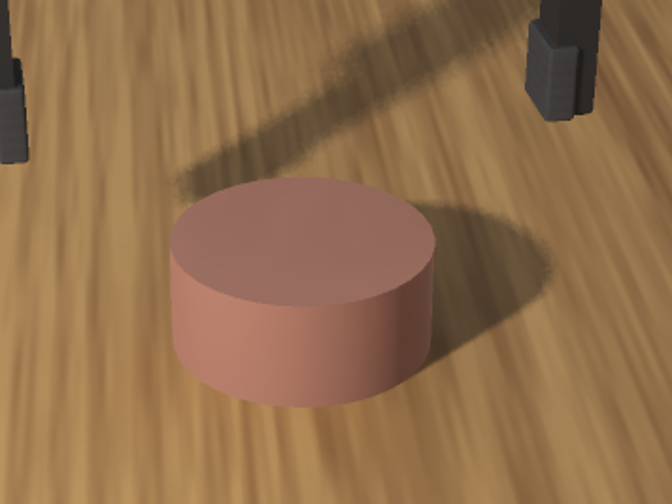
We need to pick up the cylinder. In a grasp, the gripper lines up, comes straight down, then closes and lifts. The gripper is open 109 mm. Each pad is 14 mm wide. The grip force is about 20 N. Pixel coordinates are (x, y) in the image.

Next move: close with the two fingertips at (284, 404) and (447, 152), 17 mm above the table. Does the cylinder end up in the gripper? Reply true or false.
true
